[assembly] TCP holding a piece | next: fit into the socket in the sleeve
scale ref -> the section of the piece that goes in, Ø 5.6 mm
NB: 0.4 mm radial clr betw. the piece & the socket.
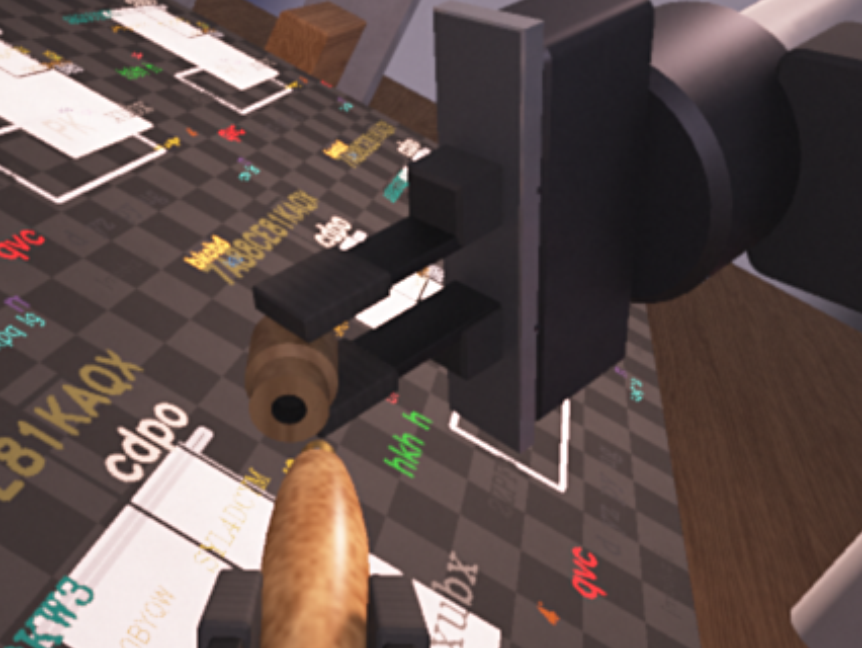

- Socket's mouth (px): (288, 409)
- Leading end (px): (318, 449)
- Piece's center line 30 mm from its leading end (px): (314, 591)
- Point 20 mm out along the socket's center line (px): (283, 483)
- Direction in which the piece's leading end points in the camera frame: [0.03, -0.46, 0.89]
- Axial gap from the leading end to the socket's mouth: 16 mm
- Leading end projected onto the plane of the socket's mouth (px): (319, 394)

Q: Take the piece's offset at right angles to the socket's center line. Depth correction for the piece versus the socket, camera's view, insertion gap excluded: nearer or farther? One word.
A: farther

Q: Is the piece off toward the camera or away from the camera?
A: toward the camera
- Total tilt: 0°
